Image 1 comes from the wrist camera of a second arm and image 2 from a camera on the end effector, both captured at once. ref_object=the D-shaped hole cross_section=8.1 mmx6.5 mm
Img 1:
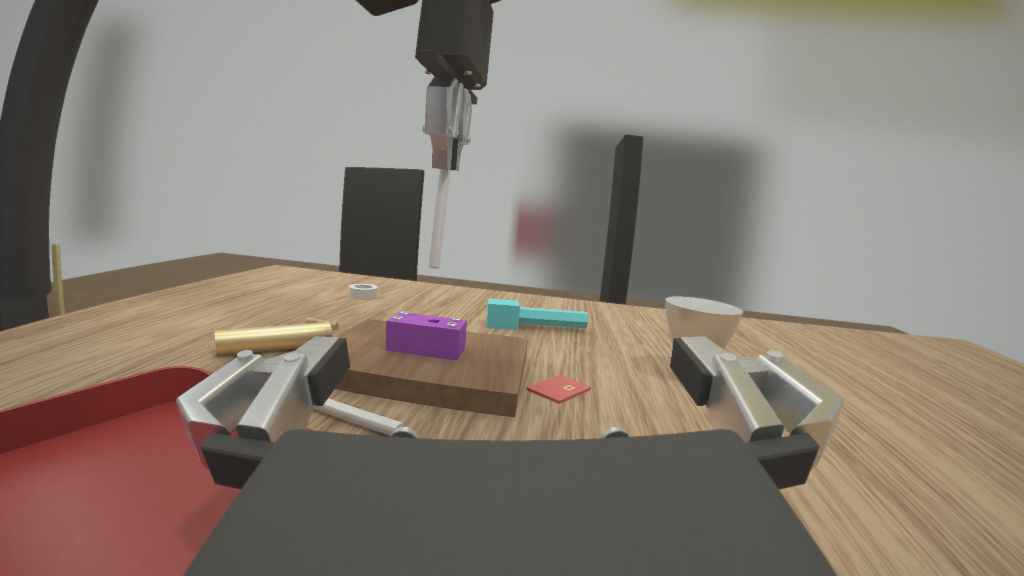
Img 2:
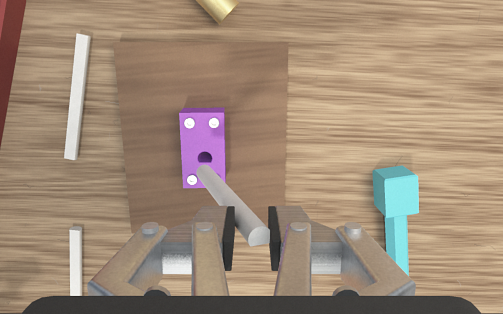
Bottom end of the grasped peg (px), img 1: [434, 267]
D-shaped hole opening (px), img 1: [434, 320]
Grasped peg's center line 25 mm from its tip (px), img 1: [439, 226]
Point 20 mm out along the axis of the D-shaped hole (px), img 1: [436, 288]
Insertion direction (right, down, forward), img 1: [-0.09, 0.98, 0.16]
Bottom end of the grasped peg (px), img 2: [204, 172]
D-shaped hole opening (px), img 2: [204, 158]
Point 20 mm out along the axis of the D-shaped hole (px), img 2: [202, 169]
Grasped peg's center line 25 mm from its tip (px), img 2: [217, 187]
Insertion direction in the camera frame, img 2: [-0.05, -0.28, 0.96]
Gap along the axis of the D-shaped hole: 32 mm
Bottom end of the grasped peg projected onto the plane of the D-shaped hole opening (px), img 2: [208, 154]
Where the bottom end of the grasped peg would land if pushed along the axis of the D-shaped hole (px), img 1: [431, 319]
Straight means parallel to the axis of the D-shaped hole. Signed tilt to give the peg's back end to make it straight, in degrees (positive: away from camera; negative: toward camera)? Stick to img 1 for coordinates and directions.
-17°
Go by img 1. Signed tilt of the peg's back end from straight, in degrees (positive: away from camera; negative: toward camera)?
+17°
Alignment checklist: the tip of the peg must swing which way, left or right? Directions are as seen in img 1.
right
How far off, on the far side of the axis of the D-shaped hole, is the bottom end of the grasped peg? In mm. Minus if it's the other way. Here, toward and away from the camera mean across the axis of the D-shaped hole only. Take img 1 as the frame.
2
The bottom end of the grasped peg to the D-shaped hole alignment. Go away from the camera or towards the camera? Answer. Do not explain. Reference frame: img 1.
Towards
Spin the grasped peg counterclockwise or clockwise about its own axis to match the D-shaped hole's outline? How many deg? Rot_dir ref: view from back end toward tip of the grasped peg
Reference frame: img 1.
0 degrees
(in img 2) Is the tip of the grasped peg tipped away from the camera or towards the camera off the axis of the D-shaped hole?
Away
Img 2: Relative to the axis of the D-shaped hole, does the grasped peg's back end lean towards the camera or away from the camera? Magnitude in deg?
7 degrees towards
